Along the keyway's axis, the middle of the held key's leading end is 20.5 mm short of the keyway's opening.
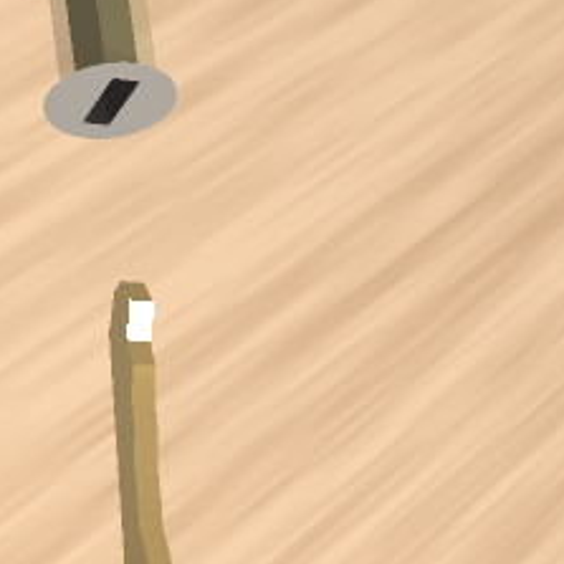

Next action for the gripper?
Swing the held key's back end 3.5° to the right, pivoting on its tip. Roll it 6.6° clockwise, as seen from its back end. Shift the held key 0.6 mm to the right and 3.3 mm further from the camera. Then slide it straight in.

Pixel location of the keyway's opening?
(110, 102)

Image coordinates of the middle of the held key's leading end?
(128, 287)

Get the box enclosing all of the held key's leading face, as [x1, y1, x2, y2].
[114, 281, 143, 293]

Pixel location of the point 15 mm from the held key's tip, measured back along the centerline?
(139, 441)

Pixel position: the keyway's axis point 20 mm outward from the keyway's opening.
(136, 295)

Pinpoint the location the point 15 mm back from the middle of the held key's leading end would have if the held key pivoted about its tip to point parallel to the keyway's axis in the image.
(150, 442)

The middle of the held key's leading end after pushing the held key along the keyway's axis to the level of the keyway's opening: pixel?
(101, 84)

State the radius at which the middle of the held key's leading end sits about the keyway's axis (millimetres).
3.4
